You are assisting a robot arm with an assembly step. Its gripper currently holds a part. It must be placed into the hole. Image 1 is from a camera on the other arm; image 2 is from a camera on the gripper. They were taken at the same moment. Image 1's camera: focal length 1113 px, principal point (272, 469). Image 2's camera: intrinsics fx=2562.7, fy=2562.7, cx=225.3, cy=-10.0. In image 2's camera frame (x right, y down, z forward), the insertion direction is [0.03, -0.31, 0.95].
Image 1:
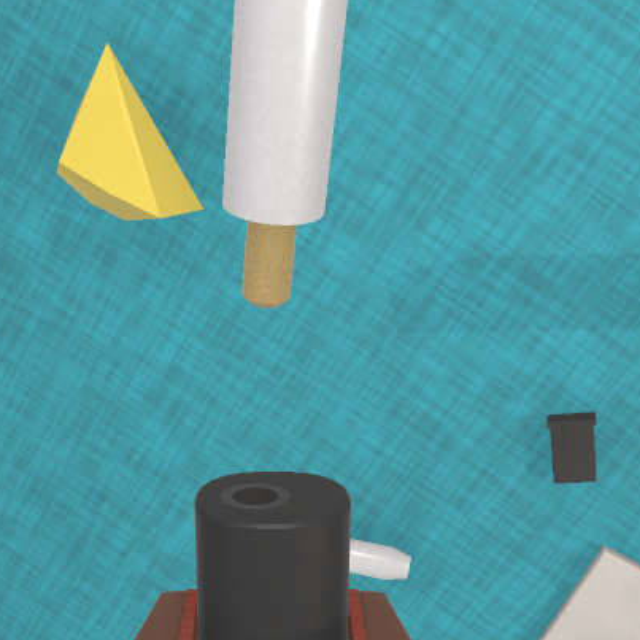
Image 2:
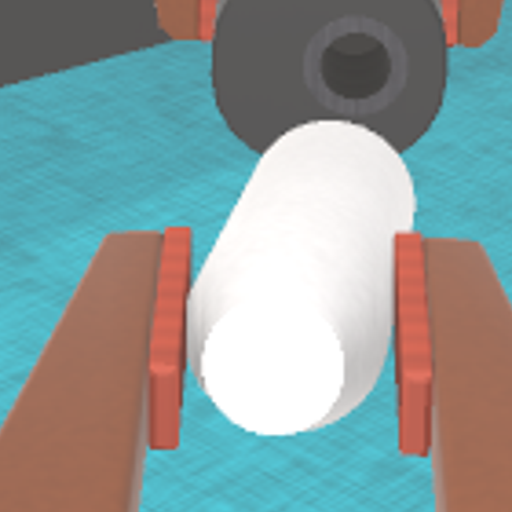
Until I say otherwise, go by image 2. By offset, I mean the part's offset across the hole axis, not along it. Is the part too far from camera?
No
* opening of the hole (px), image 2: (355, 66)
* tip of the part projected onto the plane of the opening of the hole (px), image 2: (339, 58)
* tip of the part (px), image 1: (265, 301)
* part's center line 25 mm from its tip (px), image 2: (315, 248)
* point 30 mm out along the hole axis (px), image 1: (253, 250)

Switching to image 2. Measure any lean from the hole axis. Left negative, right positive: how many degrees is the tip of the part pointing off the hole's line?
4°

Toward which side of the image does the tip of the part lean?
Right
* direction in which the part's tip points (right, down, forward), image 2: [0.11, -0.12, 0.99]
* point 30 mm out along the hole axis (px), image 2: (362, 210)
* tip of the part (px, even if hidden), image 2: (342, 171)
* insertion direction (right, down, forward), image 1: [0.00, 0.94, 0.35]
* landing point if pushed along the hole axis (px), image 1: (265, 498)

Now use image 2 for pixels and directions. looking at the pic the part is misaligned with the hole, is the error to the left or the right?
to the left

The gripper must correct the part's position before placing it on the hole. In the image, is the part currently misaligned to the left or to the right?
To the left
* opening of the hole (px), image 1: (255, 496)
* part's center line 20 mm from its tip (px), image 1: (280, 124)

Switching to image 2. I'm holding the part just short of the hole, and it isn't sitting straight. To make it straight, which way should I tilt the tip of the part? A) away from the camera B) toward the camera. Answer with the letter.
B

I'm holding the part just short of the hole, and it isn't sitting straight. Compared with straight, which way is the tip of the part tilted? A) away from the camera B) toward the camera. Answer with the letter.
A
